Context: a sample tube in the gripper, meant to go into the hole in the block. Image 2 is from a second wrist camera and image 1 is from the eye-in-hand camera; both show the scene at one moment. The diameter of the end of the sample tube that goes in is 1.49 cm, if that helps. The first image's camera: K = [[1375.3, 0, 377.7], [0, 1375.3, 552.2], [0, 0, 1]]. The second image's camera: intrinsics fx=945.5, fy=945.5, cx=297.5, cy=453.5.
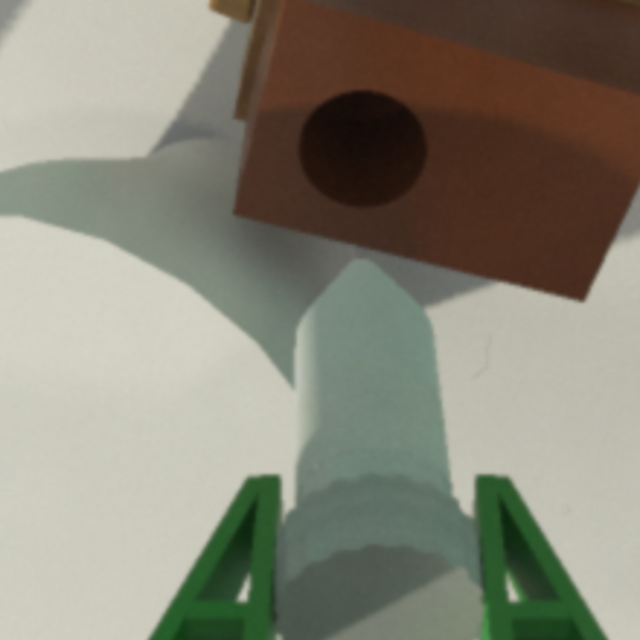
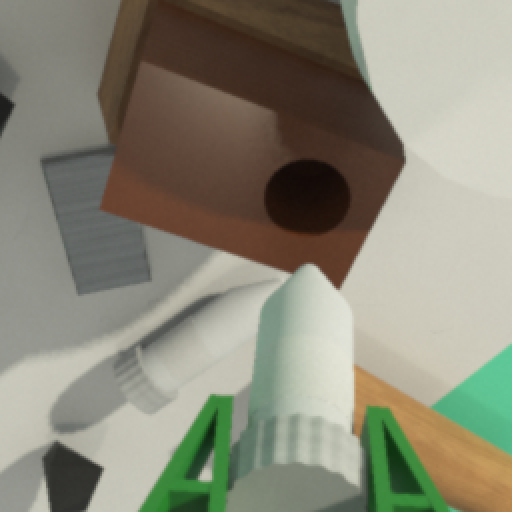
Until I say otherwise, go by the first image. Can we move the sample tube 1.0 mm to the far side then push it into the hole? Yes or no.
No. That move goes the wrong way. Tilt the sample tube's tail end 2° left, pivoting on its tip. Shift the sample tube 1.0 mm to the near side. Then push it straight in.
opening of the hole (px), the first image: (362, 150)
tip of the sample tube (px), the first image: (361, 272)
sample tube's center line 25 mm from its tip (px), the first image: (369, 411)
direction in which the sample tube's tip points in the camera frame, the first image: [-0.04, -0.71, 0.71]
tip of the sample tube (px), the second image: (308, 273)
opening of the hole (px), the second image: (307, 199)
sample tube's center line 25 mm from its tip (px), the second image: (303, 369)
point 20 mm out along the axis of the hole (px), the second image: (308, 259)
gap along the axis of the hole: 25.8 mm
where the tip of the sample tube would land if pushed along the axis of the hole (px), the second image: (307, 194)
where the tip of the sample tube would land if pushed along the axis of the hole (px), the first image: (363, 158)
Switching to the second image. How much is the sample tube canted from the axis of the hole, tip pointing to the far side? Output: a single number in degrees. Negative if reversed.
0
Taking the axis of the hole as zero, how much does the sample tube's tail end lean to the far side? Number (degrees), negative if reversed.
0
